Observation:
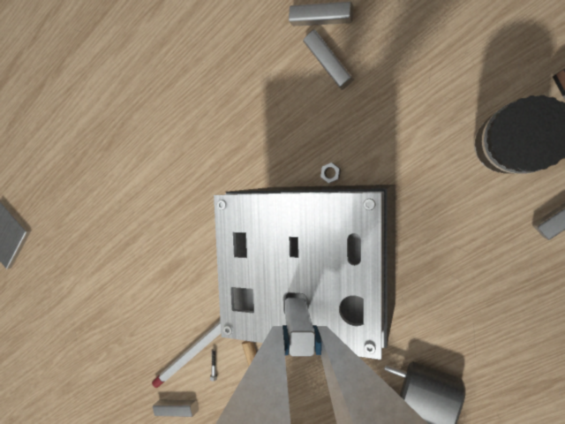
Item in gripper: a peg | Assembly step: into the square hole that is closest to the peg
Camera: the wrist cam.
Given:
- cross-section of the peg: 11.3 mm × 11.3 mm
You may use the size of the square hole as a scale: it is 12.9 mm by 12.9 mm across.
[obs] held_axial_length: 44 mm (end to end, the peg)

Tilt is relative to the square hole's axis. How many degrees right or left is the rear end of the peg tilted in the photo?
21.8° right.
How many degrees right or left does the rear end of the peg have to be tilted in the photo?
21.8° left.
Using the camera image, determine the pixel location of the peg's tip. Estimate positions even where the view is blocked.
[295, 307]
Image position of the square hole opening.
[295, 305]
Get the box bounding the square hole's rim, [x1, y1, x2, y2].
[283, 292, 307, 317]
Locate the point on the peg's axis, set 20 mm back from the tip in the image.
[298, 322]
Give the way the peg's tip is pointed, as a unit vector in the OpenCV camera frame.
[-0.02, -0.11, 0.99]
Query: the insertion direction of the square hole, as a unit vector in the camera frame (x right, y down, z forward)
[0.35, -0.12, 0.93]
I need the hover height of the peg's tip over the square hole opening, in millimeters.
2
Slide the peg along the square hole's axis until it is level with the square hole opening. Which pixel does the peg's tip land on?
[296, 306]
